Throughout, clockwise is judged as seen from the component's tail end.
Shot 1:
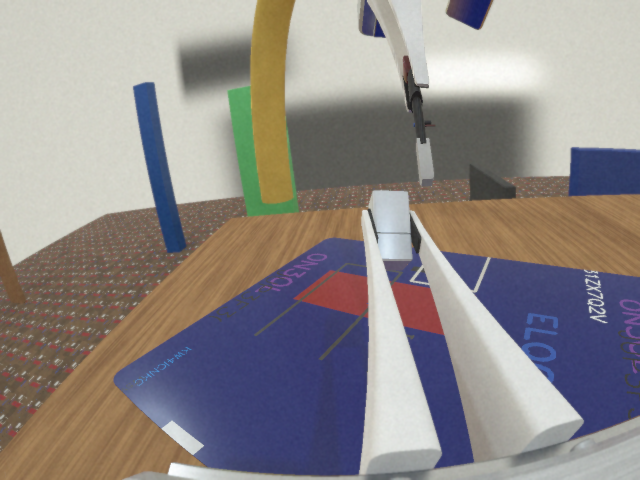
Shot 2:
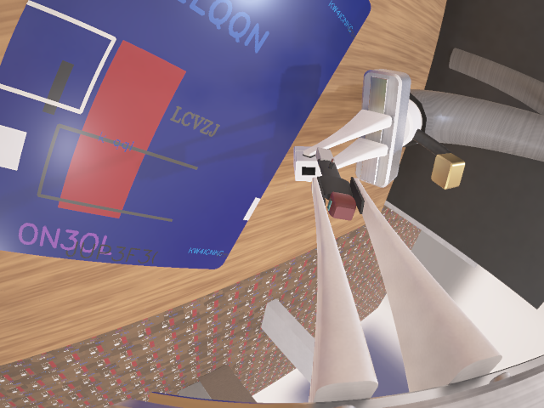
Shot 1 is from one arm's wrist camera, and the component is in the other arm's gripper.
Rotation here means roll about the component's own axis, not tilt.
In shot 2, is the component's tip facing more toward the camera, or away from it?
Away
